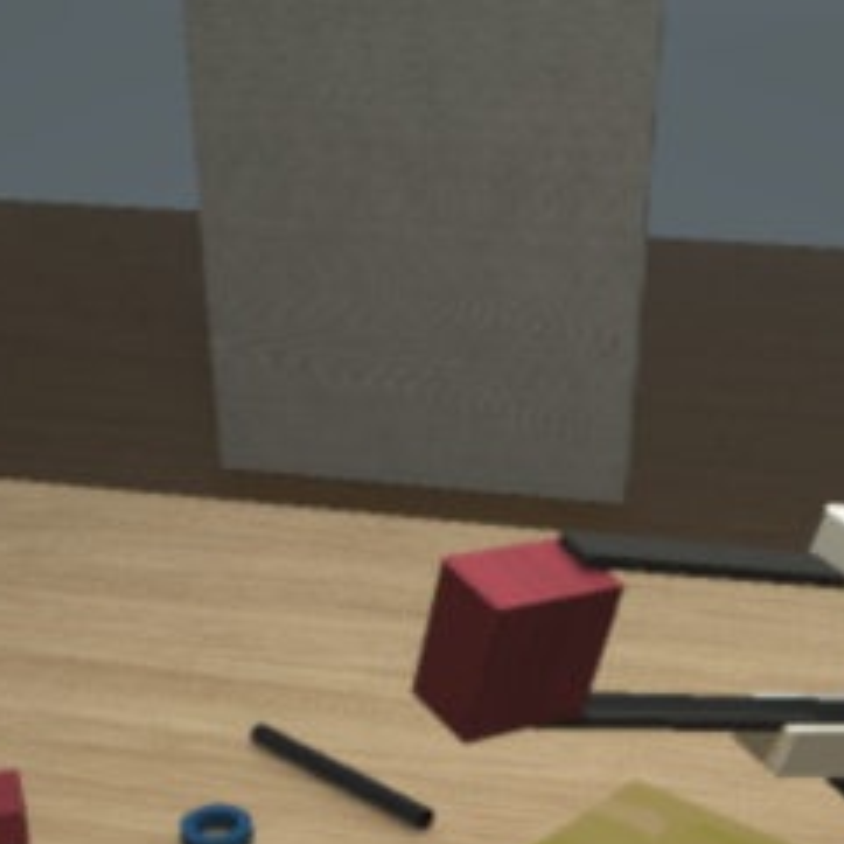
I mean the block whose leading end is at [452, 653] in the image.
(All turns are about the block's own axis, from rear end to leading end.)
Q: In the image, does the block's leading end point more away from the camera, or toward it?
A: toward
